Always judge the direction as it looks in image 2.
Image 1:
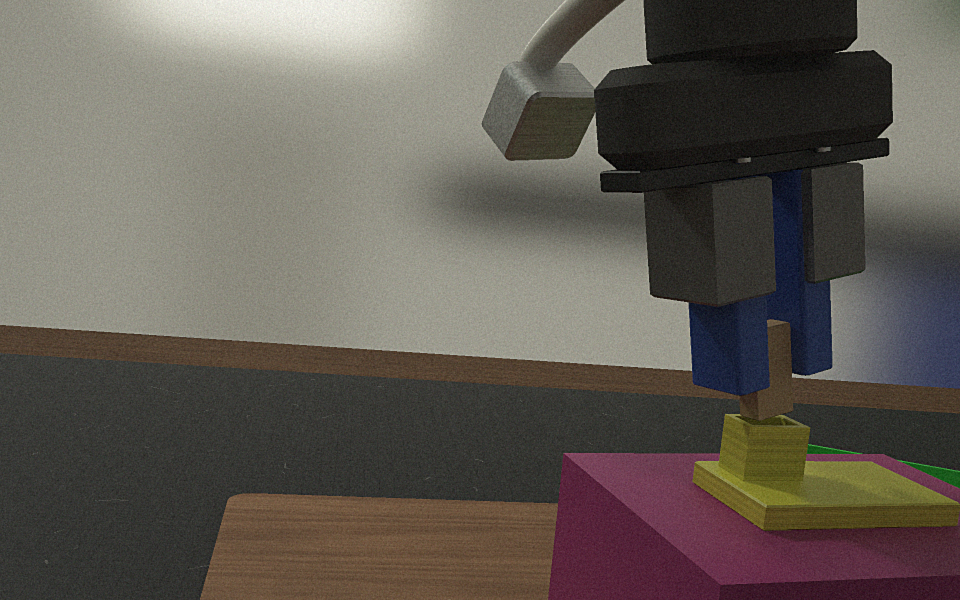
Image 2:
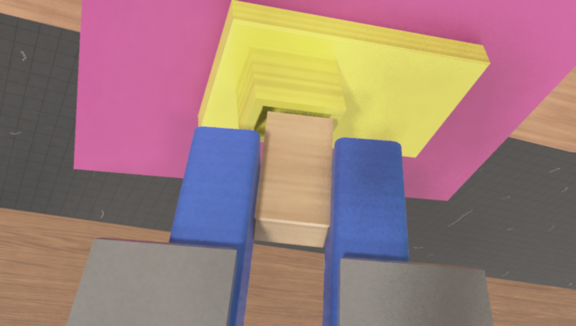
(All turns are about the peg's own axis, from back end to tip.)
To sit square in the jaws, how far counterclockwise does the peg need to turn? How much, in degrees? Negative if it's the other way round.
3
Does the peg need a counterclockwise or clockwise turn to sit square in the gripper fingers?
counterclockwise
